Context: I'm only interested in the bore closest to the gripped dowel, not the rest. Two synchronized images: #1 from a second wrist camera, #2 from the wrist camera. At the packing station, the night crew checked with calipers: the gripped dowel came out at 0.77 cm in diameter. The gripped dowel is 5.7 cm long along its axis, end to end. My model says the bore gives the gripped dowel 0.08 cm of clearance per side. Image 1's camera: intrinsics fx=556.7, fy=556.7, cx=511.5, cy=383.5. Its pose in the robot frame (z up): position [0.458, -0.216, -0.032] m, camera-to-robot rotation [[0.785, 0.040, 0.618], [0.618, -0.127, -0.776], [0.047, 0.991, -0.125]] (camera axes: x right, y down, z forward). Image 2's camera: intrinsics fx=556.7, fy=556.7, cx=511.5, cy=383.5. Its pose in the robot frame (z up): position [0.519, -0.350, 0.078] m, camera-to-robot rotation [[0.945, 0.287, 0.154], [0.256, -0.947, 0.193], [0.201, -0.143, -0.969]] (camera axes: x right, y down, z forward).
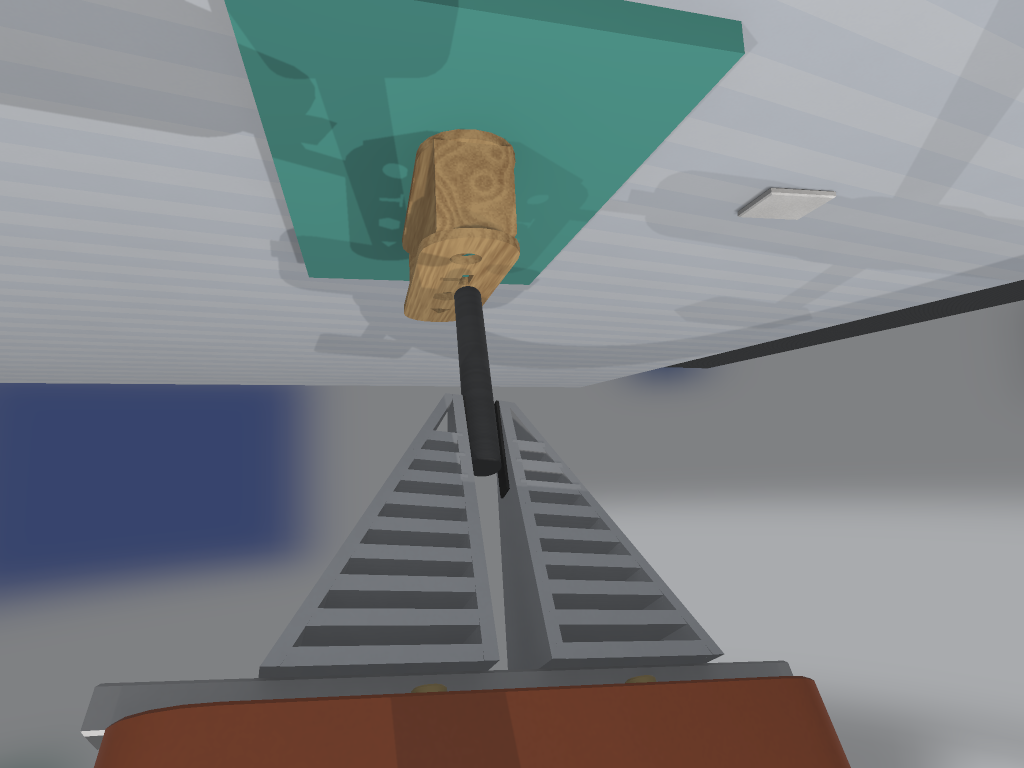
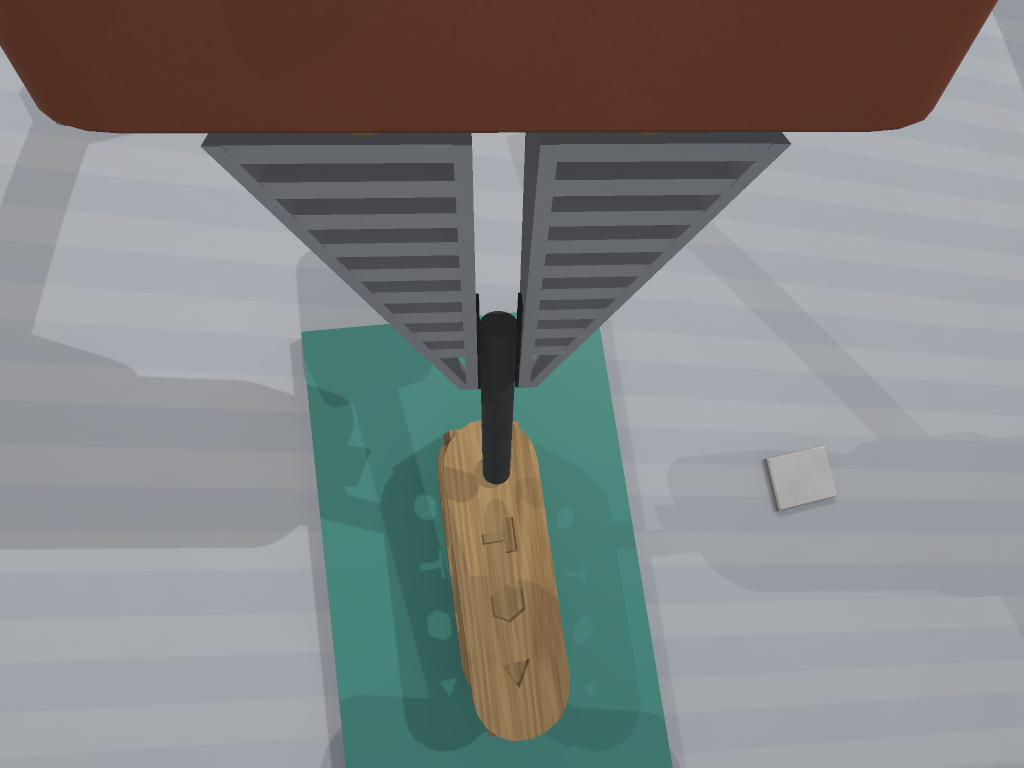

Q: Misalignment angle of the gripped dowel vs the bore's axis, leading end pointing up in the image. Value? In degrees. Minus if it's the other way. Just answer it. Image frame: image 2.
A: -32
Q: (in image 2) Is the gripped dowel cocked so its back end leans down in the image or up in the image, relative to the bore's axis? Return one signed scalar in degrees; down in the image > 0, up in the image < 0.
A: -32
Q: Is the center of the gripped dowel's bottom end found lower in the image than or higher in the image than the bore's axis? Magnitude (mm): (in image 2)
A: 0 mm
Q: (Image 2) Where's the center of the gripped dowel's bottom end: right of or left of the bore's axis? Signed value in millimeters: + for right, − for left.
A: 0
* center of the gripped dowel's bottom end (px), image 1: [467, 296]
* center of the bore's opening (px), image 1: [465, 259]
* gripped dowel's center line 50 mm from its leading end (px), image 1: [481, 440]
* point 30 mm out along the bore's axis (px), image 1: [469, 361]
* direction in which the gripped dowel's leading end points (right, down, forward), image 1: [-0.12, -0.76, 0.64]
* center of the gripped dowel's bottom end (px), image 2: [496, 472]
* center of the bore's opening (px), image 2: [489, 472]
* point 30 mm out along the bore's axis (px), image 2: [509, 473]
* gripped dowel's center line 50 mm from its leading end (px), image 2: [498, 348]
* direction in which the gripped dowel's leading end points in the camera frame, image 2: [-0.03, 0.65, 0.76]
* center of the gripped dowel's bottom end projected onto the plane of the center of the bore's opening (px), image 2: [489, 471]
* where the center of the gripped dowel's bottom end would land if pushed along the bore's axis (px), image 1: [466, 258]
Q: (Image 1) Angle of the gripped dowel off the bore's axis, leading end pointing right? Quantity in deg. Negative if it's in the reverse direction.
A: -2
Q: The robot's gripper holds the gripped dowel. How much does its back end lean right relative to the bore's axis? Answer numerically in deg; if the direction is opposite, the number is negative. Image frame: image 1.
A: 2
